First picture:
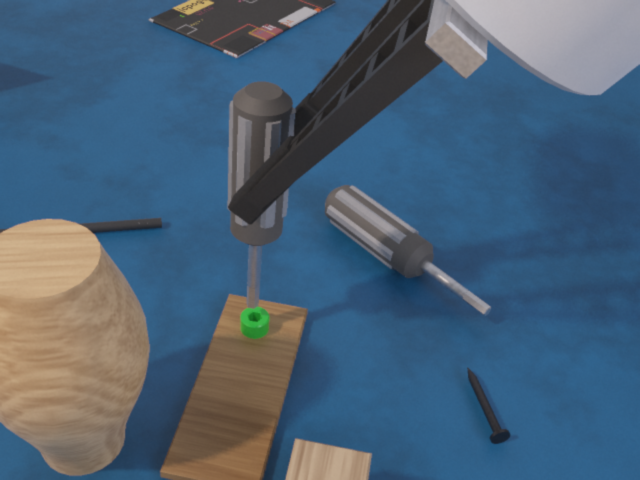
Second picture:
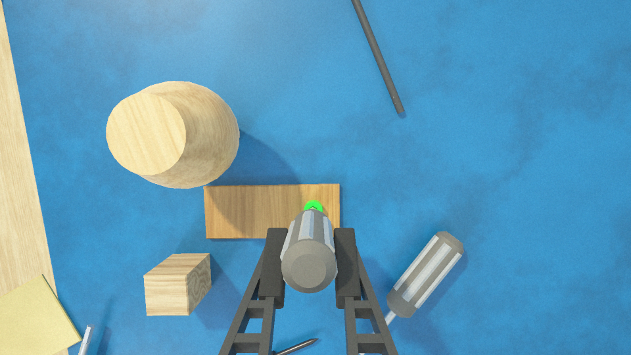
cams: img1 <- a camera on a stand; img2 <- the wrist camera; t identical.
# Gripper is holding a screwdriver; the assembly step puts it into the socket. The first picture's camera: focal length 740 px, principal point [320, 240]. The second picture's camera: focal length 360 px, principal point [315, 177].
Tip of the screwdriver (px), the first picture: [252, 305]
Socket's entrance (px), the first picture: [255, 316]
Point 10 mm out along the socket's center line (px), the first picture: [255, 295]
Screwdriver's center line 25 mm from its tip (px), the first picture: [255, 249]
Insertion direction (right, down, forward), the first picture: [-0.08, 0.75, 0.66]
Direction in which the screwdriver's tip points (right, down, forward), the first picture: [-0.09, 0.76, 0.64]
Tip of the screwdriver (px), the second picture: [312, 210]
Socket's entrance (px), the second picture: [313, 210]
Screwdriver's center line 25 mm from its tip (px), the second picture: [311, 222]
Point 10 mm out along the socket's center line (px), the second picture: [312, 214]
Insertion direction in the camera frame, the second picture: [0.04, -0.10, 0.99]
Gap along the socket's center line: 5.1 mm
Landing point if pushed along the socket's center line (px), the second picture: [313, 209]
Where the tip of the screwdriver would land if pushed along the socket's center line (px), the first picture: [252, 315]

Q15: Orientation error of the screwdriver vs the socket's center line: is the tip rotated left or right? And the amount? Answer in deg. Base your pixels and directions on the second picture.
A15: 2° left

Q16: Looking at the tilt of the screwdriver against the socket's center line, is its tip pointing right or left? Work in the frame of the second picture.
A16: Left

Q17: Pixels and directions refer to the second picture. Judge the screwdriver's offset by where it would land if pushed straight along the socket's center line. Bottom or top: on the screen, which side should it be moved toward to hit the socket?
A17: bottom

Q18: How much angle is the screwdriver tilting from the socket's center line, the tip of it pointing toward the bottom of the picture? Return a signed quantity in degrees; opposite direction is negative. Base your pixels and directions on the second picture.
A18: -1
